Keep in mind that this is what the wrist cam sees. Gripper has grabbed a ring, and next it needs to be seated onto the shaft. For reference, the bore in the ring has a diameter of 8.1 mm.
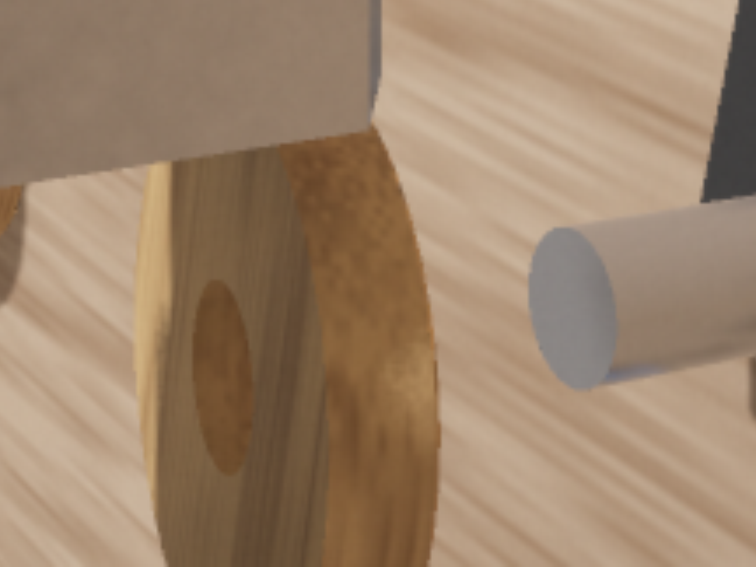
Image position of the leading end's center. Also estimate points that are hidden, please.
[326, 363]
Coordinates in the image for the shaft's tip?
[571, 308]
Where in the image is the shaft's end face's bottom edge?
[585, 390]
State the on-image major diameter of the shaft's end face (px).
165
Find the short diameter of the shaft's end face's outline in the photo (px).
85
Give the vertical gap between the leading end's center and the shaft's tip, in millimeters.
13
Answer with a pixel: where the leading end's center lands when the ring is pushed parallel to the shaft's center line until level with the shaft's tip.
[564, 319]
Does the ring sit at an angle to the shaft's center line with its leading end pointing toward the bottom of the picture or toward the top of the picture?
down
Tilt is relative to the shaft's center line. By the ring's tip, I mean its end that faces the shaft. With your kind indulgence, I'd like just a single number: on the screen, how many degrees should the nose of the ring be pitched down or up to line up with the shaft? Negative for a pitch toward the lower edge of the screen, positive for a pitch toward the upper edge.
+3°
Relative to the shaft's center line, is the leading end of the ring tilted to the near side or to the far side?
near side
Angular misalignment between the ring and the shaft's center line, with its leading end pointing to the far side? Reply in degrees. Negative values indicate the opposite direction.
-7
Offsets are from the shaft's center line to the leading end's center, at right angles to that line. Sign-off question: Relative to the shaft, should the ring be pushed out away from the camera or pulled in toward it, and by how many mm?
In toward the camera, 1 mm
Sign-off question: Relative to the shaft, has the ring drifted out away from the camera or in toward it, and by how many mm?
Out away from the camera, 1 mm
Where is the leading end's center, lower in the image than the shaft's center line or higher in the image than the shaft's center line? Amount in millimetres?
0 mm
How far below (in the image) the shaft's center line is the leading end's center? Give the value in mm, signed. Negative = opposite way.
0
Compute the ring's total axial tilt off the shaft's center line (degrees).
8
